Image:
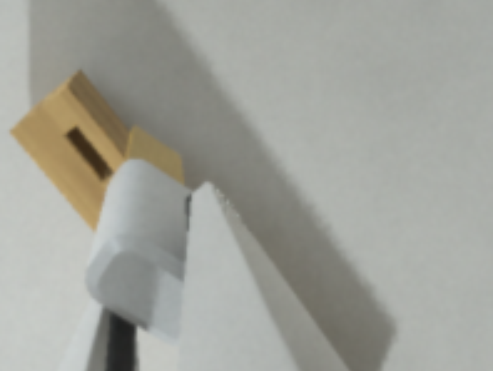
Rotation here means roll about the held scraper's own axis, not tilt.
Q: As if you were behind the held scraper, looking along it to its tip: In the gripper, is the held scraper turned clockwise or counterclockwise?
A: counterclockwise
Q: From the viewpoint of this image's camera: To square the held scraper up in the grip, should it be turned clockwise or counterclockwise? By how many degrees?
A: clockwise, 11°
